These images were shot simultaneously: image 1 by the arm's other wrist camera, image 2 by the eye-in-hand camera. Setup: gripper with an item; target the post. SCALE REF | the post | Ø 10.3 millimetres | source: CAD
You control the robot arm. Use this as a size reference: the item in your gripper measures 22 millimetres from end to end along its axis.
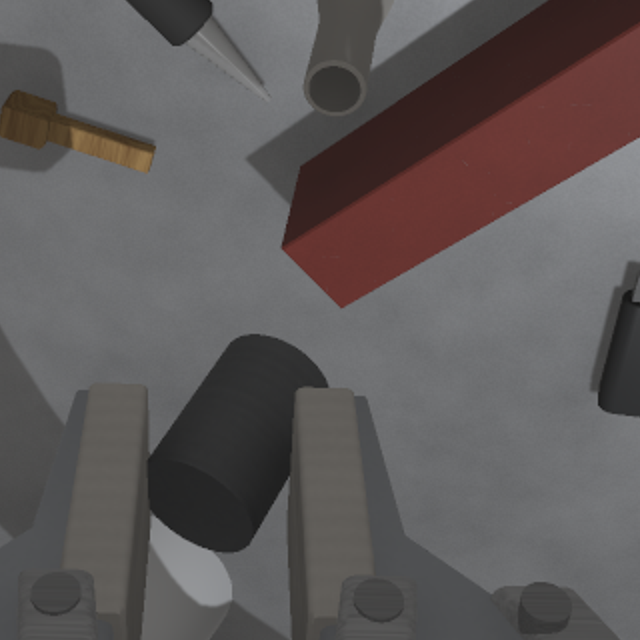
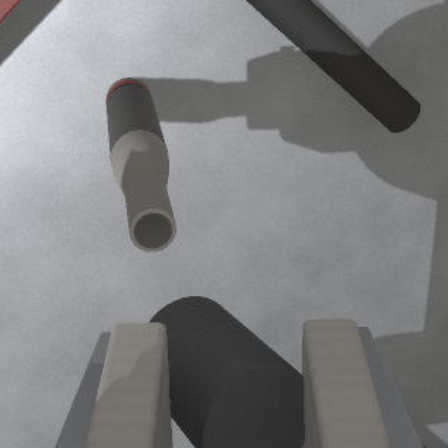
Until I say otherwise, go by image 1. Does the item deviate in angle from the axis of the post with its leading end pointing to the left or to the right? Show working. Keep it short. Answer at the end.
Leading end at [277, 378]
20 mm back along its center line: [202, 494]
If it were straight, that would be at [252, 498]
The difference has a component of 49.8 px to the left
At about 8.79 px/mm, that's 49.8 / 8.79 = 5.7 mm
Its tail end leans asin(5.7 / 20) = 17° that way, so its leading end points to the right
So: right
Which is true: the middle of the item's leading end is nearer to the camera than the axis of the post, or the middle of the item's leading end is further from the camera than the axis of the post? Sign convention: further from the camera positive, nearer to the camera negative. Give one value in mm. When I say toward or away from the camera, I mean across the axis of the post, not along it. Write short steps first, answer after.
Image 1: leading end at [277, 378], post at [334, 89]
Image 2: leading end at [185, 345], post at [153, 230]
Let g be the gap along the axis, d the offset away from image 1's camera, and s the offset to the right in image 1
s ≈ 0.6 mm
In image 1 it looks 36.8 mm out along the axis: 0.49 g + 0.87 d = 36.8
In image 2 it looks 16.8 mm out along the axis: 0.43 g - 0.88 d - 0.21 s = 16.8
Solving: g = 58.5 mm, d = 9.4 mm
So: 9.4
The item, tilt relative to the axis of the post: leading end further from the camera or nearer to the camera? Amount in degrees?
nearer, 7 degrees
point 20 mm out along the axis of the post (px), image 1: [320, 154]
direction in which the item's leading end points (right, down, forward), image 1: [0.46, -0.59, 0.67]
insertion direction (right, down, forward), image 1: [0.18, -0.57, 0.80]
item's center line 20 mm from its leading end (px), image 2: [252, 416]
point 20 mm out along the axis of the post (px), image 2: [161, 274]
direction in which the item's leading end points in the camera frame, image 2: [-0.45, -0.14, 0.88]
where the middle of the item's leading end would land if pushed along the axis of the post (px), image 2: [153, 190]
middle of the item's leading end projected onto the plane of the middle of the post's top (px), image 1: [327, 138]
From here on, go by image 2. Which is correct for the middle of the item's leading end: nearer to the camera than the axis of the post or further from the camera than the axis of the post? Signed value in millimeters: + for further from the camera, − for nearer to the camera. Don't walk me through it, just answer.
-9.3
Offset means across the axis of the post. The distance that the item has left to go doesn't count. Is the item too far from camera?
No
